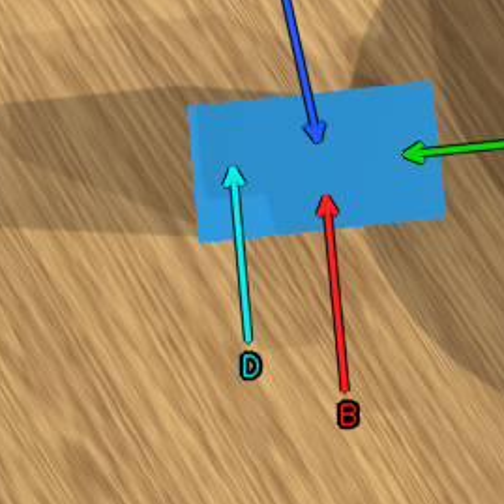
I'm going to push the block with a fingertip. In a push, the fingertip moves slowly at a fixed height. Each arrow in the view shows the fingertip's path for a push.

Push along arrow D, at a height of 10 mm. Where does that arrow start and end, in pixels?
From [248, 340] to [232, 168]

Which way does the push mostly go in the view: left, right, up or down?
up

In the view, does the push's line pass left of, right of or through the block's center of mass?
Left of it

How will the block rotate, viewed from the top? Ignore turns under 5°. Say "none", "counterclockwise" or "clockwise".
clockwise
